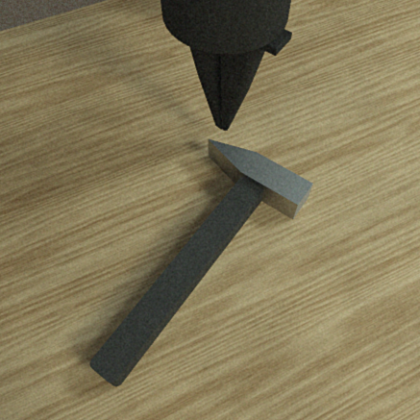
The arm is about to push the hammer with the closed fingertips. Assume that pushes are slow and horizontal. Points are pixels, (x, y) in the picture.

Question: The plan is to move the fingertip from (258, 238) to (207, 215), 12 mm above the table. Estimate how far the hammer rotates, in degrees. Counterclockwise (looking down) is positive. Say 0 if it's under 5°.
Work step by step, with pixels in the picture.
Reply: In the picture, it goes mostly left.
The center of mass is at (255, 188).
The push's line passes below the center of mass.
Pushing left, below the center of mass, turns it clockwise.
Answer: -29
